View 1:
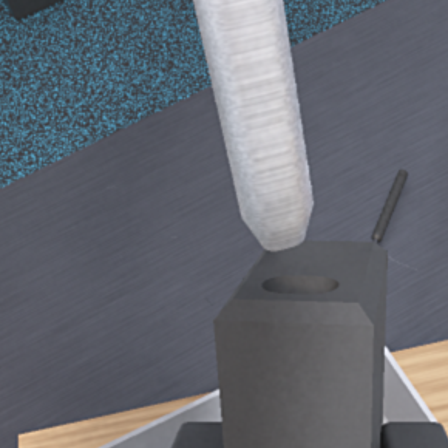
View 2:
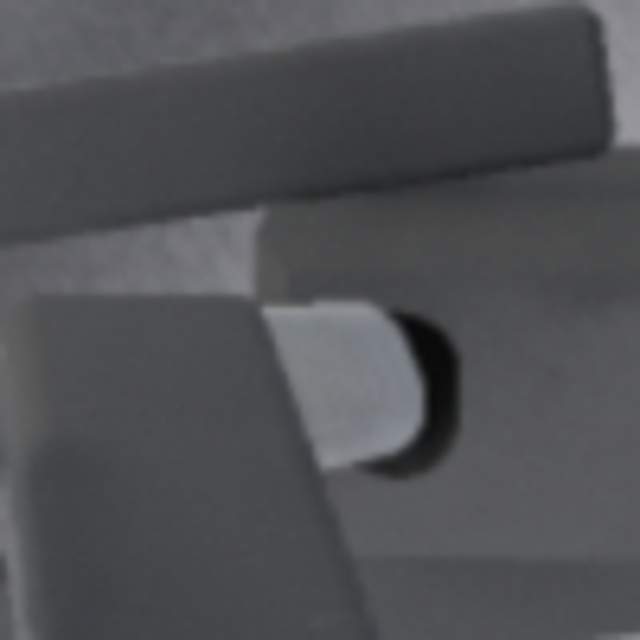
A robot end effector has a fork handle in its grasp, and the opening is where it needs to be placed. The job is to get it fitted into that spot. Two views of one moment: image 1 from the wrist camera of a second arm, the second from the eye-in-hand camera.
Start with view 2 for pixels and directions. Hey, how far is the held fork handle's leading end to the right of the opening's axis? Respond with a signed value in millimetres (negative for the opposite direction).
-1
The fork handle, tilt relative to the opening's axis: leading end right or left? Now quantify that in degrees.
16° right
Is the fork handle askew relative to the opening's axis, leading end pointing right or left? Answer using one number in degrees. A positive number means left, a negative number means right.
-16
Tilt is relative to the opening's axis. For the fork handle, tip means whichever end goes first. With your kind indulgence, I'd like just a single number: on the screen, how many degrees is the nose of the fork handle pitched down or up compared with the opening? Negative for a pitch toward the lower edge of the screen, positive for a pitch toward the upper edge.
-5°
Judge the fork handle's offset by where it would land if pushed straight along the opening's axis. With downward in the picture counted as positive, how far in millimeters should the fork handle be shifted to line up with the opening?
+2 mm
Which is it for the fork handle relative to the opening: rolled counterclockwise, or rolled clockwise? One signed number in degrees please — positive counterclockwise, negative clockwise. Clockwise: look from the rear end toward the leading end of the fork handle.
23
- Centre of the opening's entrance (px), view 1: [300, 284]
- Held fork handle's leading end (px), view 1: [283, 241]
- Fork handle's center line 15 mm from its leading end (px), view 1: [258, 107]
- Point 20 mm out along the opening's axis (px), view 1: [295, 98]
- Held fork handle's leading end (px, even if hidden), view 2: [382, 377]
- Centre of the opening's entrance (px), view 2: [396, 395]
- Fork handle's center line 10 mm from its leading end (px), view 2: [324, 385]
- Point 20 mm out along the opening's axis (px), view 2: [396, 453]
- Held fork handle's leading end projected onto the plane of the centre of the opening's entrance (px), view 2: [383, 364]
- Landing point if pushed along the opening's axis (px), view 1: [285, 286]
